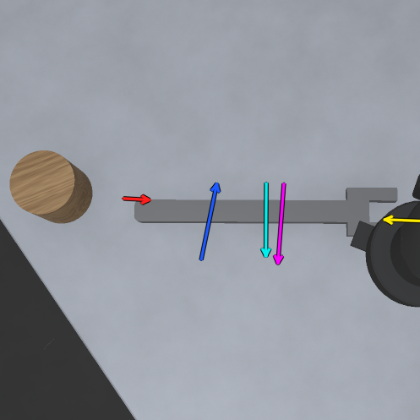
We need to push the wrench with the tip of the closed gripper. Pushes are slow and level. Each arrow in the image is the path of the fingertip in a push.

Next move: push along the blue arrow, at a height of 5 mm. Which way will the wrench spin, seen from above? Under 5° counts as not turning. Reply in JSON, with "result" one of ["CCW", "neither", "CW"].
{"result": "CW"}
